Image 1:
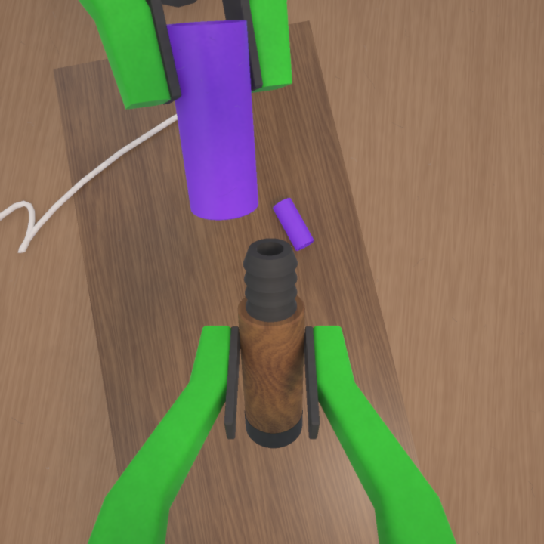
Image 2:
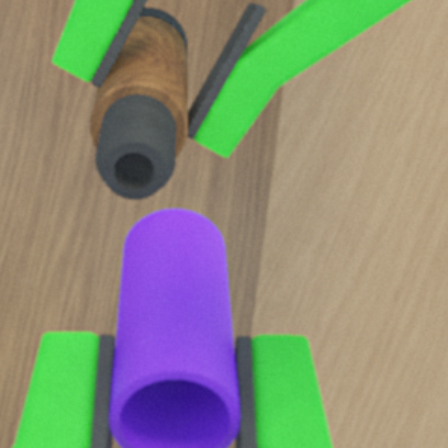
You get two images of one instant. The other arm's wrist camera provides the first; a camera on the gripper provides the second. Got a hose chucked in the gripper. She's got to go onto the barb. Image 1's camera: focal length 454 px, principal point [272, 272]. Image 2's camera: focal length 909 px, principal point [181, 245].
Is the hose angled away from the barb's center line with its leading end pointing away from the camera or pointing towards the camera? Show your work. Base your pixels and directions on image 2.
Leading end at [174, 252]
30 mm back along its center line: [174, 353]
If it were straight, that would be at [172, 347]
The difference has a component of 5.2 px away from the camera
At about 5.01 px/mm, that's 5.2 / 5.01 = 1.0 mm
Its back end leans asin(1.0 / 30) = 2° that way, so its leading end points towards the camera
=> Towards

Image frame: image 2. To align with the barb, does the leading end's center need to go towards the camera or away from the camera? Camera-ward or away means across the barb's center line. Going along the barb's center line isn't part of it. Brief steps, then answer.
Image 2: leading end at [174, 252], barb at [134, 171]
Image 1: leading end at [224, 206], barb at [270, 248]
Let g be the gap along the axis, d the offset away from image 2's camera, and s the offset to the right in image 2
s ≈ 8.5 mm
In image 2 it looks 14.3 mm out along the axis: 0.44 g + 0.9 d - 0.05 s = 14.3
In image 1 it looks 12.3 mm out along the axis: 0.87 g + 0.45 d - 0.21 s = 12.3
Solving: g = 10.3 mm, d = 11.3 mm
=> Towards

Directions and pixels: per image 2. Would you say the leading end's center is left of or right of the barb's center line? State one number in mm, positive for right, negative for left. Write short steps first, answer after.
Leading end at [174, 252], barb at [134, 171]
Gap along the axis ≈ 10.4 mm
Pushed straight on, it lands at [174, 225]
Its miss has a component of 43.6 px right
Scale that way ≈ 5.12 px/mm
Offset = 43.6 / 5.12 = 8.5 mm
=> +8.5

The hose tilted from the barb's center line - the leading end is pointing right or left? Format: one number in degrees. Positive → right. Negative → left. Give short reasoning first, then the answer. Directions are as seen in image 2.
Leading end at [174, 252]
30 mm back along its center line: [174, 353]
If it were straight, that would be at [172, 347]
The difference has a component of 2.5 px right
At about 6.22 px/mm, that's 2.5 / 6.22 = 0.4 mm
Its back end leans asin(0.4 / 30) = 1° that way, so its leading end points left
=> -1
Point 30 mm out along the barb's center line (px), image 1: [267, 143]
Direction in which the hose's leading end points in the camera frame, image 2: [-0.01, -0.54, 0.84]
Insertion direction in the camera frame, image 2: [0.00, -0.51, 0.86]
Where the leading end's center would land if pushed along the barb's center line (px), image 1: [227, 238]
